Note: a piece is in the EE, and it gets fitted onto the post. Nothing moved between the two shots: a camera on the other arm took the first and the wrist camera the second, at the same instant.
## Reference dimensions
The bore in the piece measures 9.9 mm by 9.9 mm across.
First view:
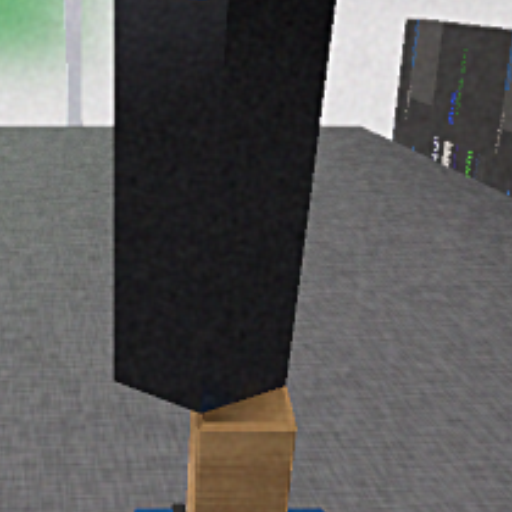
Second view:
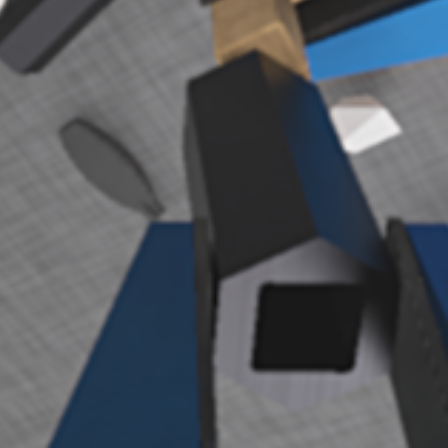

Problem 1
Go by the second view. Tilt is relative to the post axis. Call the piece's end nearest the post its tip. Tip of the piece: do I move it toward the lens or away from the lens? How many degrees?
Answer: Toward the lens, 2°
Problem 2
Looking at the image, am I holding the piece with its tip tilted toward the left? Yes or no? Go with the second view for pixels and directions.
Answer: Yes
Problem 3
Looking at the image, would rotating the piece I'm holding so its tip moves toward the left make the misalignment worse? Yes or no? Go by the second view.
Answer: Yes
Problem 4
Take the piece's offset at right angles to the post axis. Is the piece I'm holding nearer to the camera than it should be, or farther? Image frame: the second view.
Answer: It's farther than it should be.
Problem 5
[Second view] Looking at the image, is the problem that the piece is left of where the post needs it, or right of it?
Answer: It's left of it.
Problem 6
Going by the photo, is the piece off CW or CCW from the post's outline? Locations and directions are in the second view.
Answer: It's off 33° CW.
